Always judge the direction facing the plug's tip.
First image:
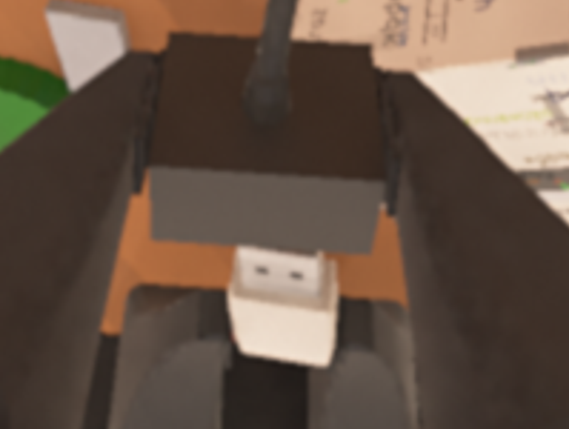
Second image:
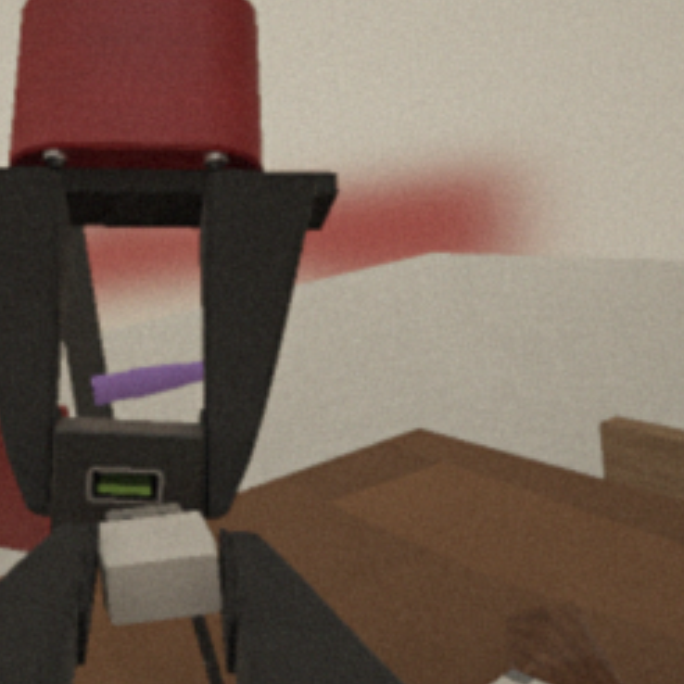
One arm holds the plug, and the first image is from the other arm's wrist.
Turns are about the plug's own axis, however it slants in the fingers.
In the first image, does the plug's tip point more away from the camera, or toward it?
Toward
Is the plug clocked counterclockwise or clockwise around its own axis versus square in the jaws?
Clockwise
